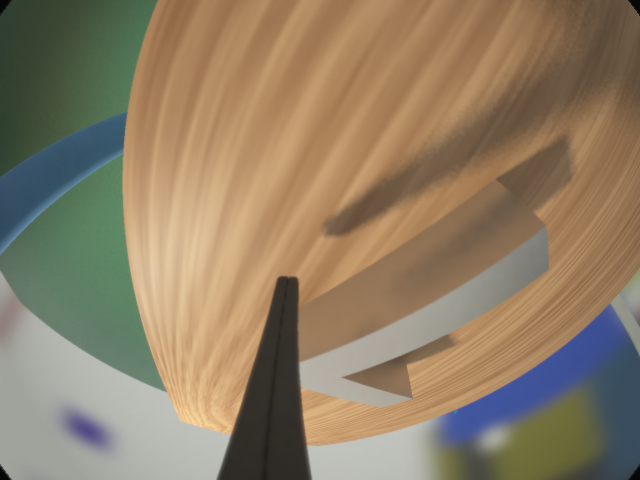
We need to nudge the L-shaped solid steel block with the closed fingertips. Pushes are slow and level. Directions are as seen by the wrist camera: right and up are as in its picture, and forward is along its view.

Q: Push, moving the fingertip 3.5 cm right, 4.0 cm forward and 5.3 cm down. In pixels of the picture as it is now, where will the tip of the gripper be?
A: (360, 356)

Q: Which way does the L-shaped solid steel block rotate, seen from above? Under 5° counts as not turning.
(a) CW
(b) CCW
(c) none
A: b

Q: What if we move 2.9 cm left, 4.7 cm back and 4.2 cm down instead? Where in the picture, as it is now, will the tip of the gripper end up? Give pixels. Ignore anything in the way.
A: (177, 443)

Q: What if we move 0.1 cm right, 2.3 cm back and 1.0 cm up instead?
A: (280, 261)
